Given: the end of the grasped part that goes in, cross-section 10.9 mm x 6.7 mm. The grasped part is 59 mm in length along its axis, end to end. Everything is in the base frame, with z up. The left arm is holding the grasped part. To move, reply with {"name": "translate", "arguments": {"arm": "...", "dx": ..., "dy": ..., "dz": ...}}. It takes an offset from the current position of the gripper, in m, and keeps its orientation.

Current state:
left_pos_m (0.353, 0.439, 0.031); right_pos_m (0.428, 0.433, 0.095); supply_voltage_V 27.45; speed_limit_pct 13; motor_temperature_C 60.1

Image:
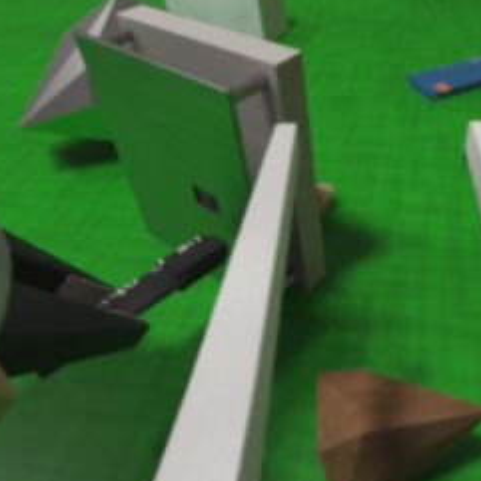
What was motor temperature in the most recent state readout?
60.1 C
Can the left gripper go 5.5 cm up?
{"name": "translate", "arguments": {"arm": "left", "dx": 0.000, "dy": 0.000, "dz": 0.055}}
